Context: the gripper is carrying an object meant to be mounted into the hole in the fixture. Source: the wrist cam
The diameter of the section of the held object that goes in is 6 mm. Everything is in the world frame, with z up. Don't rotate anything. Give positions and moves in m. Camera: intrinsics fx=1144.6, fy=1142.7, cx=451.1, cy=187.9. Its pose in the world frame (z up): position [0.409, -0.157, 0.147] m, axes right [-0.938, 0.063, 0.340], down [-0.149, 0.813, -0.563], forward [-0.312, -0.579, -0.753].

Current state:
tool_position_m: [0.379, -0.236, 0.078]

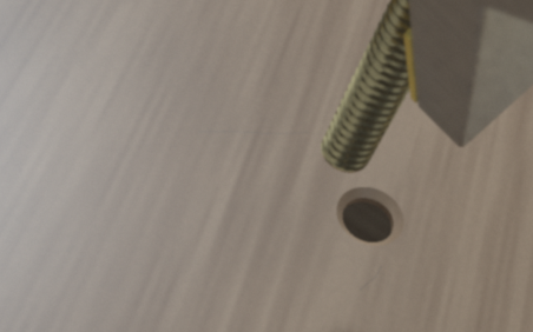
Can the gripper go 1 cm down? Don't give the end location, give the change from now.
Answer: [0.000, 0.000, -0.010]
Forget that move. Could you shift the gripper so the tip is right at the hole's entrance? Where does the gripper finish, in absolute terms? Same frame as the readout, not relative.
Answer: [0.370, -0.243, 0.057]
